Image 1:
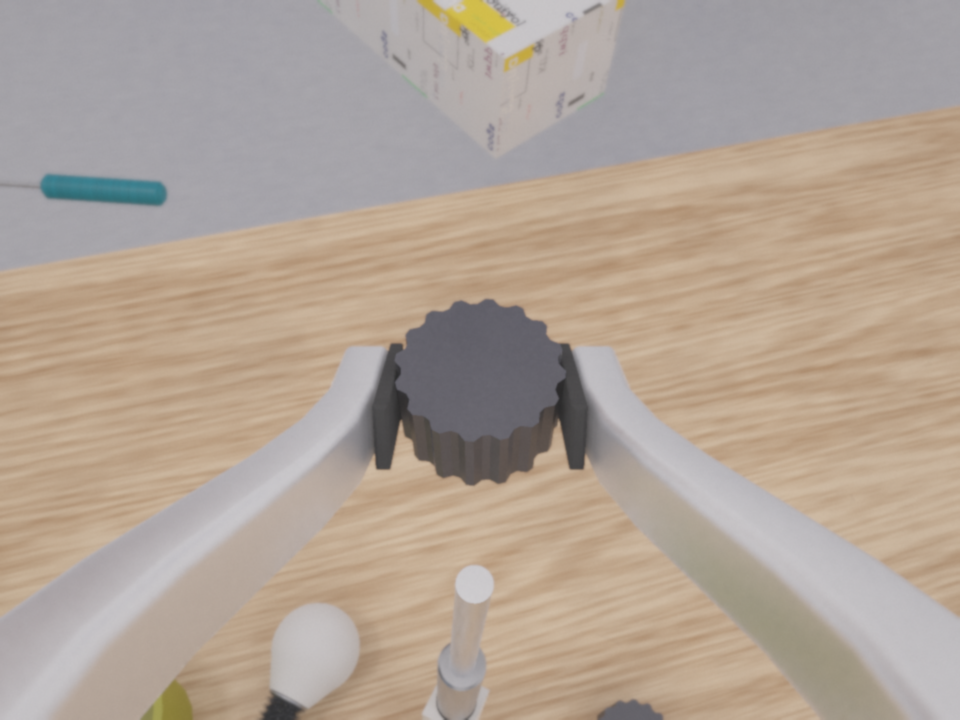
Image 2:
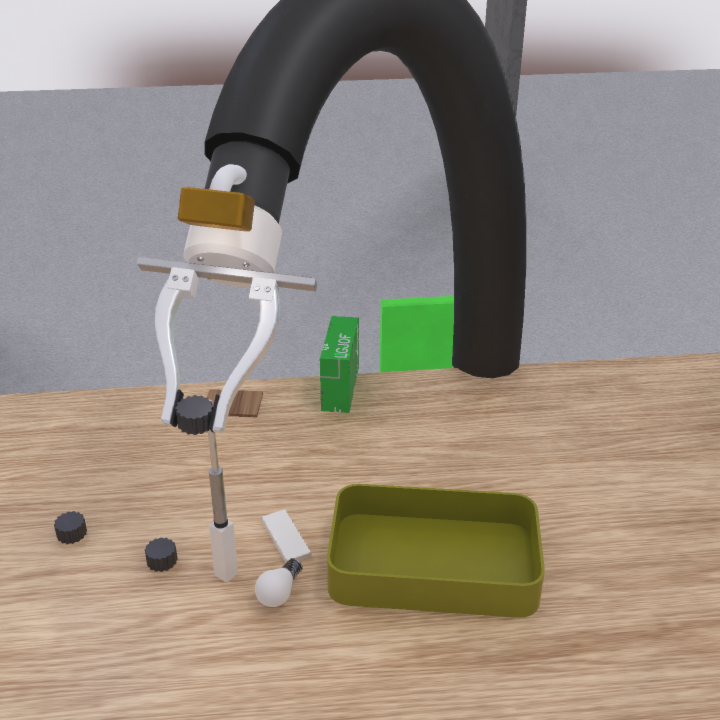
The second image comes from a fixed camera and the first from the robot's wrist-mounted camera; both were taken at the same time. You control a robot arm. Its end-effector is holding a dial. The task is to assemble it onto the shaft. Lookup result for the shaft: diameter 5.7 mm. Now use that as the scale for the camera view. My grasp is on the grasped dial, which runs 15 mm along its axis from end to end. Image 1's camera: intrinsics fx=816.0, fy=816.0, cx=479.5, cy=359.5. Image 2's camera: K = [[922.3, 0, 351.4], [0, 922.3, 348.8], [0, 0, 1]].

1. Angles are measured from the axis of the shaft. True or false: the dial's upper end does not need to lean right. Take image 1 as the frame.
false
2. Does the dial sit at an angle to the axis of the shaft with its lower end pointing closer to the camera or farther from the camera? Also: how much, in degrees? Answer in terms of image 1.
3° closer
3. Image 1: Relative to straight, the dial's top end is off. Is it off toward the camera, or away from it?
away
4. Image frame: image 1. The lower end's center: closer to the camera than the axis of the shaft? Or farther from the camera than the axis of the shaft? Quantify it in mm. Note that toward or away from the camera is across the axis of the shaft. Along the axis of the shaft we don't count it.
27.4 mm farther
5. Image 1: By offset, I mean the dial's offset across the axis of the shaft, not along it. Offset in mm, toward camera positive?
-27.4 mm
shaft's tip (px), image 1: [474, 584]
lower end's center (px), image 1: [479, 414]
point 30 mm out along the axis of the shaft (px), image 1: [485, 514]
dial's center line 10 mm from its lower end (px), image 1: [479, 382]
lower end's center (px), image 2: [195, 422]
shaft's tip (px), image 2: [208, 401]
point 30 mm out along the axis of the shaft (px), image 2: [204, 367]
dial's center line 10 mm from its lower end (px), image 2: [194, 412]
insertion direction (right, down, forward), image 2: [0.00, 0.84, 0.54]
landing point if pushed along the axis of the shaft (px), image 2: [195, 424]
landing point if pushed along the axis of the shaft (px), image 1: [479, 417]
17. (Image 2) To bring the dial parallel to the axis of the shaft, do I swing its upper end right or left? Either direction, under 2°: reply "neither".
neither
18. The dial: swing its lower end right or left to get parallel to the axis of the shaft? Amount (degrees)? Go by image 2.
1° right
